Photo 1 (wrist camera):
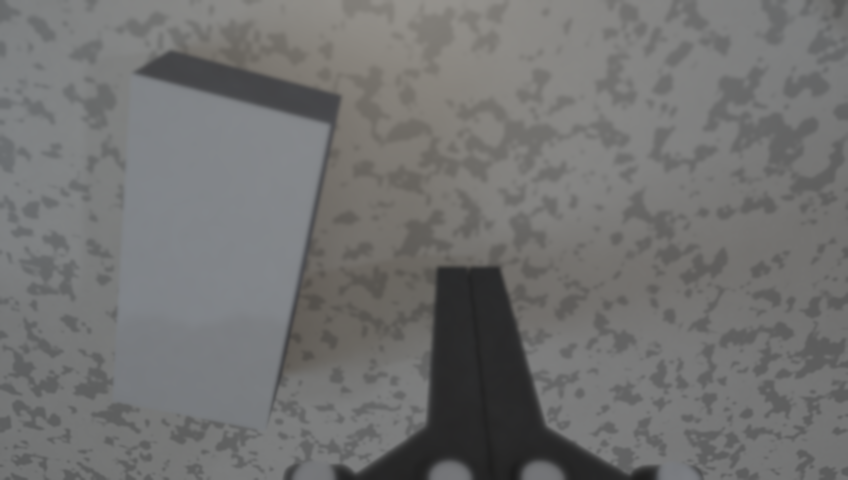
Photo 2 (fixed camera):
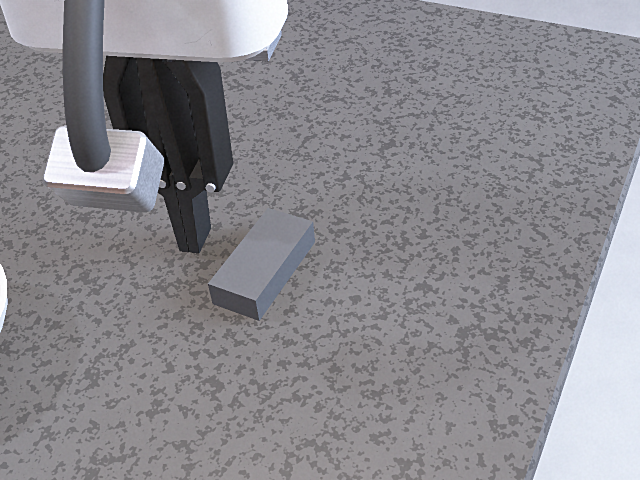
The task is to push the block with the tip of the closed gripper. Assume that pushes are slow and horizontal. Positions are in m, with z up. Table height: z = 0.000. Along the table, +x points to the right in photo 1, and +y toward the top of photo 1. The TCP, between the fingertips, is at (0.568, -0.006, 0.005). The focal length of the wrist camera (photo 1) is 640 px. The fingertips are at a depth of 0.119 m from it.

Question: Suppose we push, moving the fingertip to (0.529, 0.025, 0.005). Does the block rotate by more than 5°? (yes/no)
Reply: yes

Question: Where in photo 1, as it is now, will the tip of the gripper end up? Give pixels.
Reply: (227, 156)

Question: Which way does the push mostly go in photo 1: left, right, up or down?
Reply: left

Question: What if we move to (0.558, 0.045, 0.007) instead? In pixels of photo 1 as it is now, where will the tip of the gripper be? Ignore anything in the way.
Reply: (408, 25)
